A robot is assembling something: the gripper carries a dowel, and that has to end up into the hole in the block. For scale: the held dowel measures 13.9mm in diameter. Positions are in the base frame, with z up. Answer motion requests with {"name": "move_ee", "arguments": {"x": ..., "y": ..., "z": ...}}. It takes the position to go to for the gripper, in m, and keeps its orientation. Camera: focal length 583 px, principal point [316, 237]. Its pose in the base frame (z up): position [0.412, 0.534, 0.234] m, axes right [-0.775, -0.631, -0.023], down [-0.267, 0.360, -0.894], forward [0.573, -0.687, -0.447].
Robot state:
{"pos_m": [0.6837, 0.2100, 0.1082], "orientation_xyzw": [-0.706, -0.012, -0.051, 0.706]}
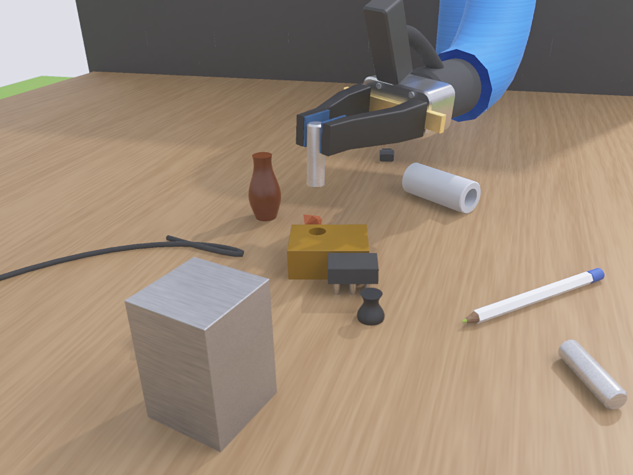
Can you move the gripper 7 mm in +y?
{"name": "move_ee", "arguments": {"x": 0.6837, "y": 0.2170, "z": 0.1082}}
